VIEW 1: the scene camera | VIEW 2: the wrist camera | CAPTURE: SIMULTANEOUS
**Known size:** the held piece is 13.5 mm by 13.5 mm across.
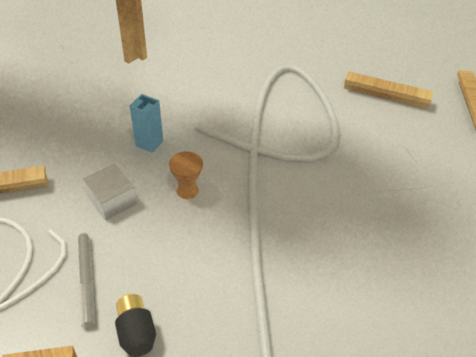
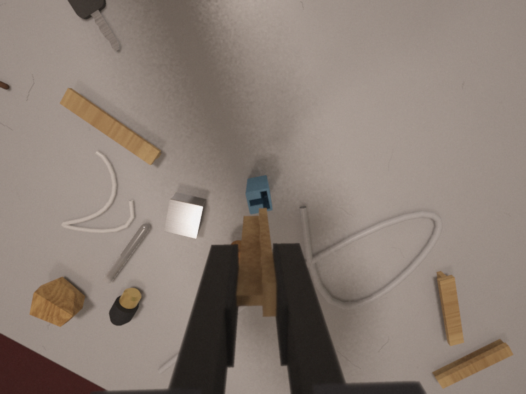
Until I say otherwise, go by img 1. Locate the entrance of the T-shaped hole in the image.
[144, 103]

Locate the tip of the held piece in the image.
[133, 58]

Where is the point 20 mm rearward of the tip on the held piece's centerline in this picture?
[130, 33]

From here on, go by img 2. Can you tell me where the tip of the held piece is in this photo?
[255, 219]

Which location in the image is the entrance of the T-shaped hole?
[259, 201]

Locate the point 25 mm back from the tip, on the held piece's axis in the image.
[255, 237]

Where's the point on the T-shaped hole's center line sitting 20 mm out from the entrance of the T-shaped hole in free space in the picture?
[259, 211]

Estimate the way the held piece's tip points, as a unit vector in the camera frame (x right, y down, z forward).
[-0.03, -0.29, 0.96]

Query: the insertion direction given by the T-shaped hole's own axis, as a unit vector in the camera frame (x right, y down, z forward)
[-0.02, -0.30, 0.95]

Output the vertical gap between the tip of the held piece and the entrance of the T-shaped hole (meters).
0.0404

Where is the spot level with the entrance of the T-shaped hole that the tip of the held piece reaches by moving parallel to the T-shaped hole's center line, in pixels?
[255, 198]

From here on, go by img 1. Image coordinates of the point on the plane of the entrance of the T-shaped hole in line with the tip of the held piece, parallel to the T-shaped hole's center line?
[139, 103]

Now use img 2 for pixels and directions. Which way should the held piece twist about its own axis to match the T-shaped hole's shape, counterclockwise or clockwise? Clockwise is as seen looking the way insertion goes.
counterclockwise

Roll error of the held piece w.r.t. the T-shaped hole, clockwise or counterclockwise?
clockwise

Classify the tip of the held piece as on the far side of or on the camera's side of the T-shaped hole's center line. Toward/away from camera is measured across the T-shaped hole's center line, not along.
camera's side
